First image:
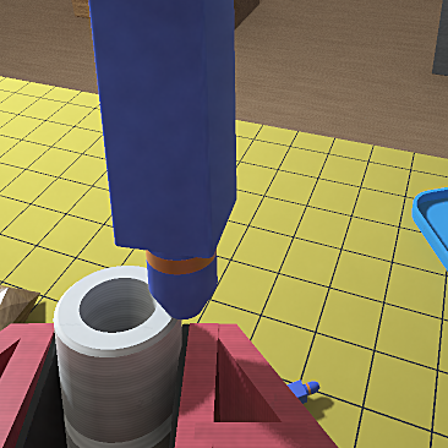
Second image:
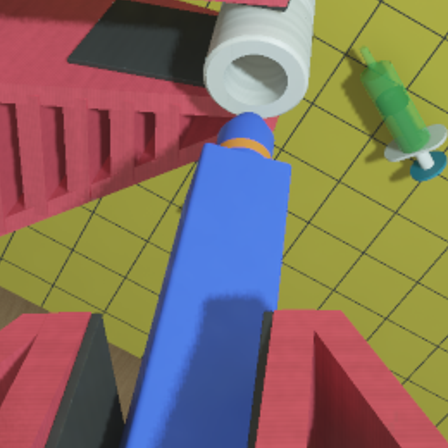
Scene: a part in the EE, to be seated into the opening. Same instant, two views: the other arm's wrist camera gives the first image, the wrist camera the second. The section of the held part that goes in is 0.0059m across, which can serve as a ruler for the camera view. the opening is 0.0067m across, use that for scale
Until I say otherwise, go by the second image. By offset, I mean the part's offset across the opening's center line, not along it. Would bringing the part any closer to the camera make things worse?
No
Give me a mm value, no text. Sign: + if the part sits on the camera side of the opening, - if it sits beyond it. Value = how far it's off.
-5.8
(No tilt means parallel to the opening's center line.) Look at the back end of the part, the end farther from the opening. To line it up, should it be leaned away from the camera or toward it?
Away
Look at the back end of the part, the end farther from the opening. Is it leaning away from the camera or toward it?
Toward it
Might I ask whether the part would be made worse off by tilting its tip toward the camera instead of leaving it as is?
No
